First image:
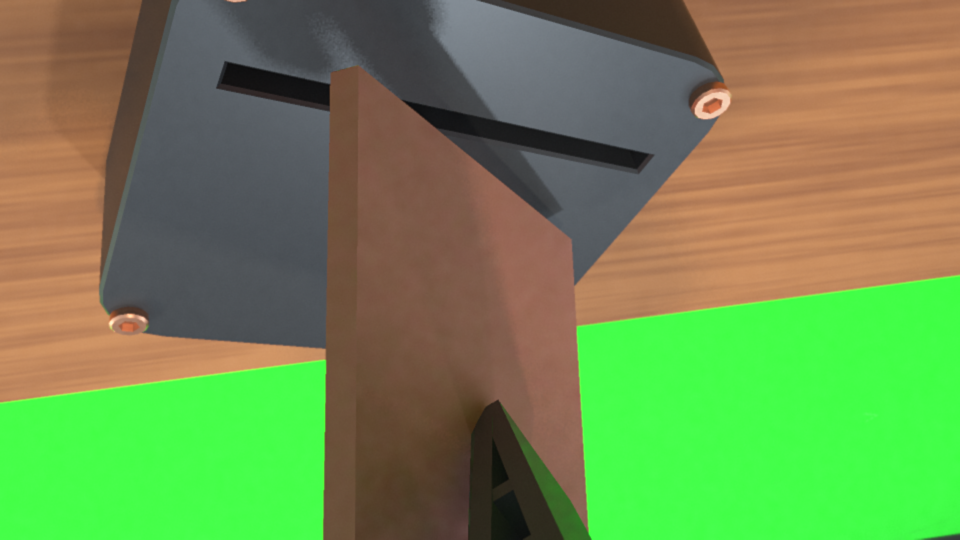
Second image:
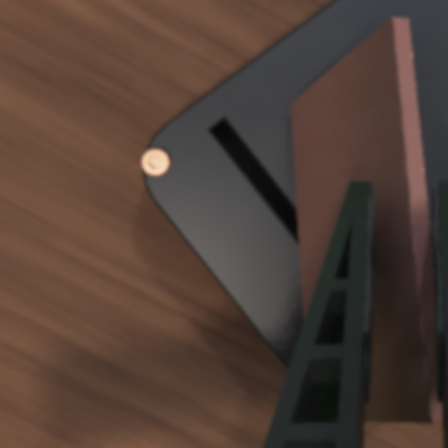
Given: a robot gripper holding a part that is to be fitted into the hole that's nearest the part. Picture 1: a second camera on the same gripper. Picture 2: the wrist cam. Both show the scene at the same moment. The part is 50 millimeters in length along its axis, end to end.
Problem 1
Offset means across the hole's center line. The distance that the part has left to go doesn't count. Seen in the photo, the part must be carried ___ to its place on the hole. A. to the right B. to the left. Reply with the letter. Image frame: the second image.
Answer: A
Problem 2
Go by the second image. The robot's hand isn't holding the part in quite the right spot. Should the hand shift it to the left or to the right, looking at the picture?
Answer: It should shift it to the right.
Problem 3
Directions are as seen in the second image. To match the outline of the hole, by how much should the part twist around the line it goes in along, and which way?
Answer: Anticlockwise, 37°.
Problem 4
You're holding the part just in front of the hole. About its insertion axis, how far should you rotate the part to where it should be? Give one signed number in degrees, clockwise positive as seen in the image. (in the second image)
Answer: -37°
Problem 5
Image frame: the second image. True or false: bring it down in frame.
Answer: False
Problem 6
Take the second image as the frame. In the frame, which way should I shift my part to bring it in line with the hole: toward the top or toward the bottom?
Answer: top
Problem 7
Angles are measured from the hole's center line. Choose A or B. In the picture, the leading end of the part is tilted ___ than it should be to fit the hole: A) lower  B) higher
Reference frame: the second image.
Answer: A
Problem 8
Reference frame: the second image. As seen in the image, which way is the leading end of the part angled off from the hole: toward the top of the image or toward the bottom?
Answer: bottom
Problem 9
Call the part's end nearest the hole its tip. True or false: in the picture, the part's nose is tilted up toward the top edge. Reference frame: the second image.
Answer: False
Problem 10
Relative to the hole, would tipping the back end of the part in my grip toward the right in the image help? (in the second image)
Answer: No
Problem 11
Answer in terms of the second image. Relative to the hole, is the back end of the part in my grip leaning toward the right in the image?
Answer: Yes
